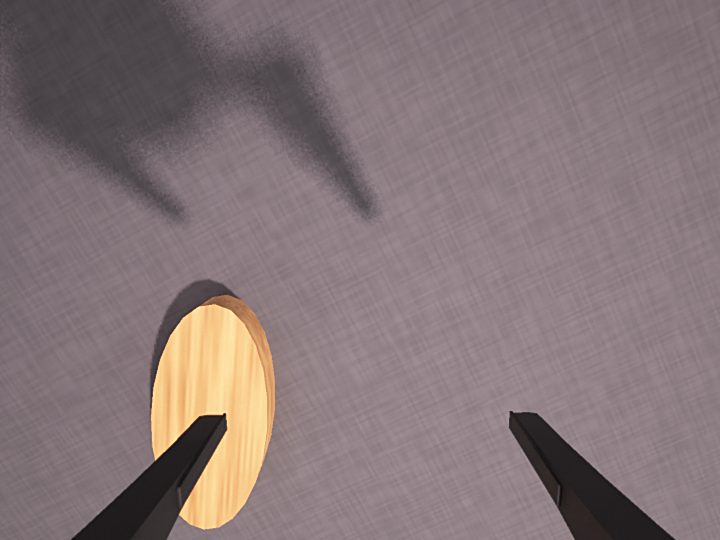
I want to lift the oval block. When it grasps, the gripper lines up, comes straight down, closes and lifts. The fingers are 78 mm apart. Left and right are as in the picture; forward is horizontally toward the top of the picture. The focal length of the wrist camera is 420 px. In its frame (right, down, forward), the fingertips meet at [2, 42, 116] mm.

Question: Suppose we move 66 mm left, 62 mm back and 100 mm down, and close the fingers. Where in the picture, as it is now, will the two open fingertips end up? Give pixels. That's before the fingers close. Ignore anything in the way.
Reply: [172, 425] and [316, 424]

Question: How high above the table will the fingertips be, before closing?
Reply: 5 mm

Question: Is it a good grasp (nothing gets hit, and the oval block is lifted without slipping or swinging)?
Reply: No

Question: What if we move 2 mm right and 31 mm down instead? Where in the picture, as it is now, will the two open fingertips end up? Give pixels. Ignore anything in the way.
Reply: [261, 373] and [484, 371]

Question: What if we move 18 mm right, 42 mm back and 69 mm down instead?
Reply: [320, 424] and [492, 423]

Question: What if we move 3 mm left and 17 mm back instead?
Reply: [221, 476] and [495, 474]

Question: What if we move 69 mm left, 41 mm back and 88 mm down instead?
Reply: [151, 400] and [305, 398]

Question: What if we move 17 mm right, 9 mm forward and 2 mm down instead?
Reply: [287, 387] and [568, 384]

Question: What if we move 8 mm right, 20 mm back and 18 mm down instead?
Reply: [271, 447] and [509, 445]

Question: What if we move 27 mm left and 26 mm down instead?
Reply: [172, 379] and [402, 377]
